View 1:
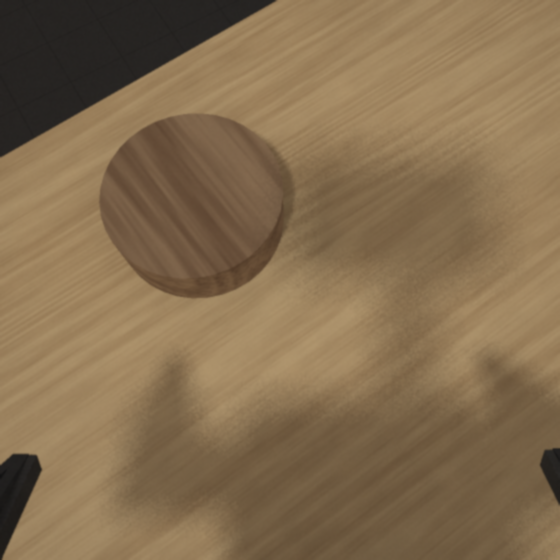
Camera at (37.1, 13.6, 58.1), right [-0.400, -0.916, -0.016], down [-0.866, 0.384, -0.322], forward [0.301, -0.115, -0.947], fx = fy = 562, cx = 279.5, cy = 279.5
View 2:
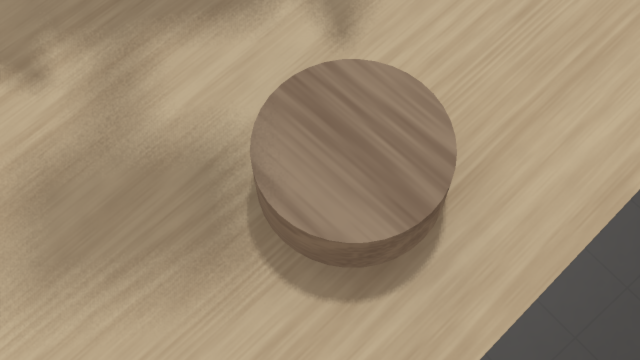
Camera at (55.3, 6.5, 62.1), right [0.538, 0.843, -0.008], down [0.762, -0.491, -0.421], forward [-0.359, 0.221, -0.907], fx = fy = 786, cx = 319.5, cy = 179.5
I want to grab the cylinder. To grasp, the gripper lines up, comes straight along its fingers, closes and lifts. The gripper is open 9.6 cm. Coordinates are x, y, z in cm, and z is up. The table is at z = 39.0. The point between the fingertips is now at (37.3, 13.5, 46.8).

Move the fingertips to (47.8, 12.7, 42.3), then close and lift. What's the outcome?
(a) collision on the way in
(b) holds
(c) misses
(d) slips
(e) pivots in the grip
c
